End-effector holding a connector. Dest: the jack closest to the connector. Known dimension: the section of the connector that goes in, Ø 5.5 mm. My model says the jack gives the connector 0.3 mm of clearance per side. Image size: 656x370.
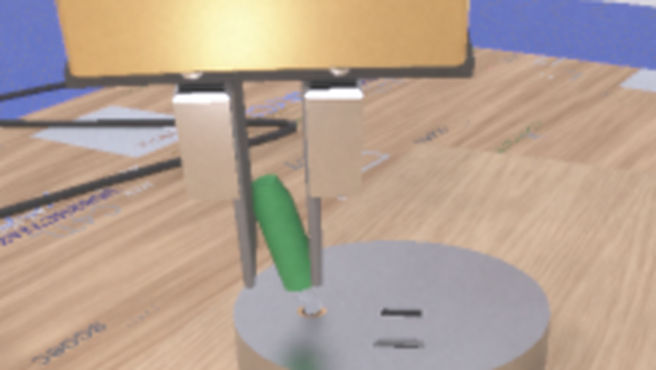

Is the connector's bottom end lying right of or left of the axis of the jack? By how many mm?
right, 0.9 mm
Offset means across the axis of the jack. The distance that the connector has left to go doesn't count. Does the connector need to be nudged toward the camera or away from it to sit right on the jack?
Away from it
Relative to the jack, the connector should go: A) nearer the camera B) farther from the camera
B
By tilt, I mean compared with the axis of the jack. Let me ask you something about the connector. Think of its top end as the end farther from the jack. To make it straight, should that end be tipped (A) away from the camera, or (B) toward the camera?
A
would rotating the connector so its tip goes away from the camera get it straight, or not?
no
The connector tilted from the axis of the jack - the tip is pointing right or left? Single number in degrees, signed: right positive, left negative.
16
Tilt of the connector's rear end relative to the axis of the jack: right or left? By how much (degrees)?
left, 16 degrees
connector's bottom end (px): [314, 310]
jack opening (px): [311, 310]
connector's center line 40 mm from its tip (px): [269, 195]
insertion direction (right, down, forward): [0.01, 0.93, 0.37]
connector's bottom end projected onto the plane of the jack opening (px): [314, 315]
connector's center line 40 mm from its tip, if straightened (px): [309, 184]
